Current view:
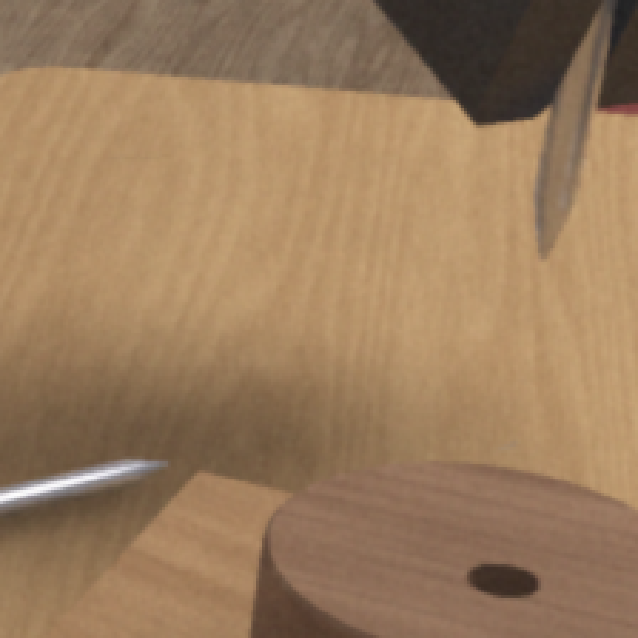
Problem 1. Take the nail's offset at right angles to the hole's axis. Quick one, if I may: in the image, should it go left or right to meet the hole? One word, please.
right
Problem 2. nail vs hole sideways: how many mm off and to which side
1.9 mm, left
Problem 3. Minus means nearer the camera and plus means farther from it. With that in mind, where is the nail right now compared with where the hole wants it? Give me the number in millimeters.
-0.8 mm
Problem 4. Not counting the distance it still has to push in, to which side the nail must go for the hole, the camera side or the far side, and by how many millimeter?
To the far side, 0.8 mm.
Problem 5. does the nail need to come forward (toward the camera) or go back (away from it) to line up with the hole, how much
back, 0.8 mm
